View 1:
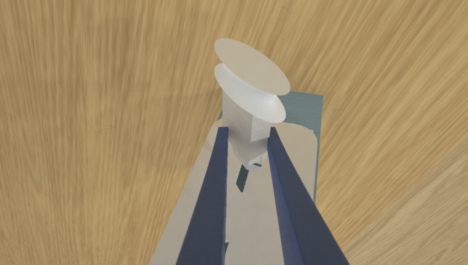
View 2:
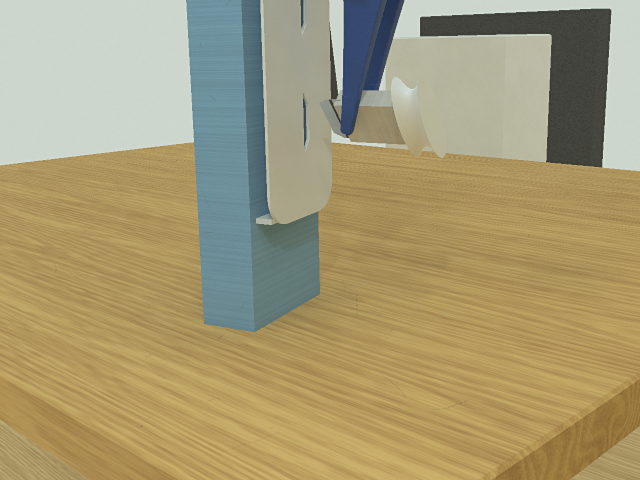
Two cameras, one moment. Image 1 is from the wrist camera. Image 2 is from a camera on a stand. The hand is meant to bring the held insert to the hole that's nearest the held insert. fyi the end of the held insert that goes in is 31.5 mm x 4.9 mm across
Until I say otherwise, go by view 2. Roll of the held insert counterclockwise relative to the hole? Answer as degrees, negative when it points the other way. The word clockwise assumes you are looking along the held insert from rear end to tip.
43

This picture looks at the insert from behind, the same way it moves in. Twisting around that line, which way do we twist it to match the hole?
Clockwise.

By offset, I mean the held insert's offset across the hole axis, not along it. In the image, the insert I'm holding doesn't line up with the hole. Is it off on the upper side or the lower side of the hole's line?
upper

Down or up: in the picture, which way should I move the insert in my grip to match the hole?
down

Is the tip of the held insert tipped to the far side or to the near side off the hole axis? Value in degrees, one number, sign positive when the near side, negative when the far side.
-2

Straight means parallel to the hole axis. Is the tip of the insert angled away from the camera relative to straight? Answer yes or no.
yes

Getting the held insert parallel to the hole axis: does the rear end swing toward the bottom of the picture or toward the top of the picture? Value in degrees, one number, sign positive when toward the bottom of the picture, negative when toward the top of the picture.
0
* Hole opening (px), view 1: (243,171)
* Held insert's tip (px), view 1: (242,159)
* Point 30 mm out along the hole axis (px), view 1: (244,134)
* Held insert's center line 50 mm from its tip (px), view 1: (247,87)
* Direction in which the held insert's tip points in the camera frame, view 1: [-0.03, 0.76, 0.65]
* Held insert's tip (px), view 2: (327,115)
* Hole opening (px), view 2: (306,122)
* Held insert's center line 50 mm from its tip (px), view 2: (409,118)
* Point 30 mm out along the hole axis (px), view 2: (353,123)
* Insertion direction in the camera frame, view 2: [-0.89, -0.09, 0.45]
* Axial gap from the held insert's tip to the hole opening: 13.8 mm
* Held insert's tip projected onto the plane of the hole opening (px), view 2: (306,115)
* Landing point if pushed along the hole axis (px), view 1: (242,175)
